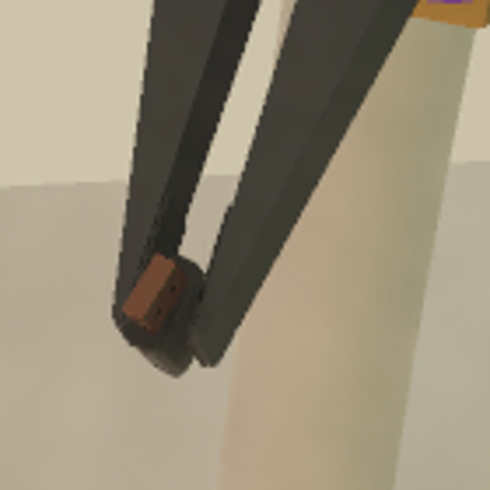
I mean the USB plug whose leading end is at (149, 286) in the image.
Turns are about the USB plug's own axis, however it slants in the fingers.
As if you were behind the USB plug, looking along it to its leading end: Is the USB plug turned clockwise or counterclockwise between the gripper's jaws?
Counterclockwise
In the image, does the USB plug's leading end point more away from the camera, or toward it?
Toward
